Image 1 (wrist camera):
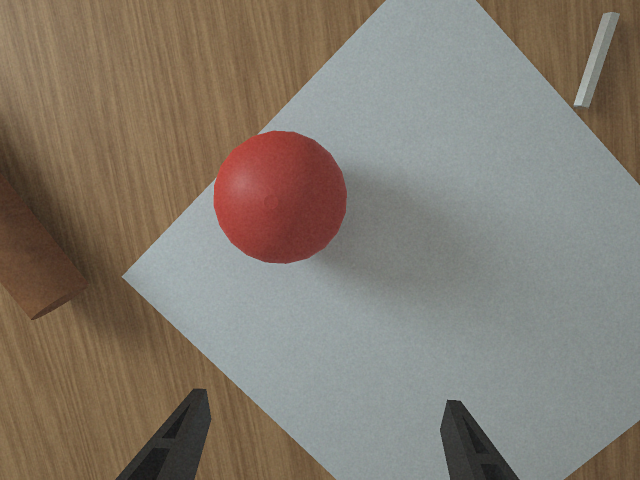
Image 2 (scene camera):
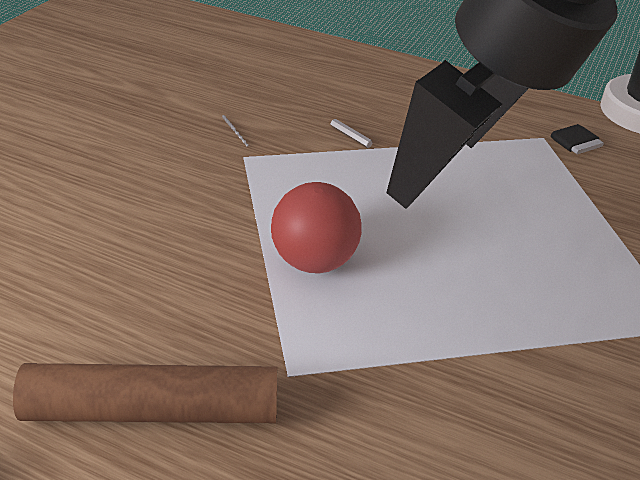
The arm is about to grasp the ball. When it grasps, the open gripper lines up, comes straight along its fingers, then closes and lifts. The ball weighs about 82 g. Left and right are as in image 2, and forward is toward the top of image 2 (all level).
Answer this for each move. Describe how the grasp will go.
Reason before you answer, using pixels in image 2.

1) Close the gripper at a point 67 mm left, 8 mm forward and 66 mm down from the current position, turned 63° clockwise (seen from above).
Open fingertips: (264, 229) and (380, 244)
Their height above the table: 33 mm
Way in: clear.
The fingers overlap it by 27 mm from their tips.
Width at the pads: 61 mm
Once gripped, the pads press on it about 15° from head-on.
Weight: about 82 g
Center of mass: (316, 227)
The pads can hold that.
Answer: It's held firmly, and lifts cleanly.
